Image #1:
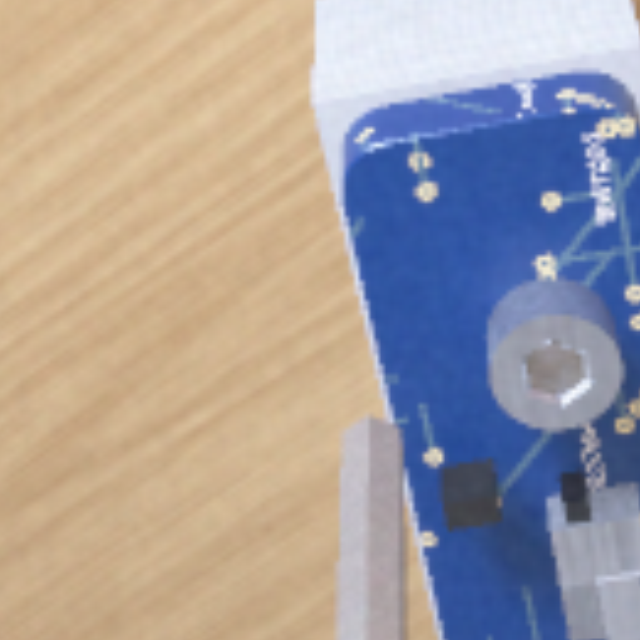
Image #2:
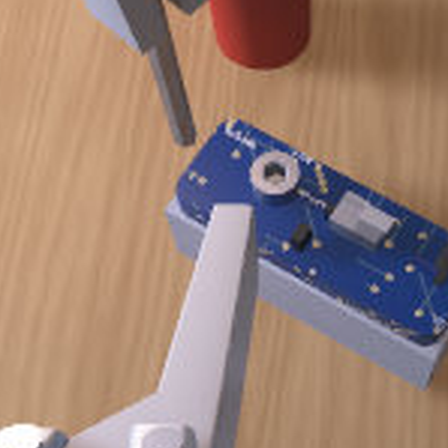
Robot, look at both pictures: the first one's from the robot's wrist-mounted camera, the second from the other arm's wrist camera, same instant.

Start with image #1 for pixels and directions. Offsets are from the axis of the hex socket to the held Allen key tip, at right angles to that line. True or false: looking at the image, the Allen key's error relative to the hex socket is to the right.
False
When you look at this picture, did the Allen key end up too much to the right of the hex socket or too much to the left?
left
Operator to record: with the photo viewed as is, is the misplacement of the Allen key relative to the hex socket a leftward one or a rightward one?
Leftward
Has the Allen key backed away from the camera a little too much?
No
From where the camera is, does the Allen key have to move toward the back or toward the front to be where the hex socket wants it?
back
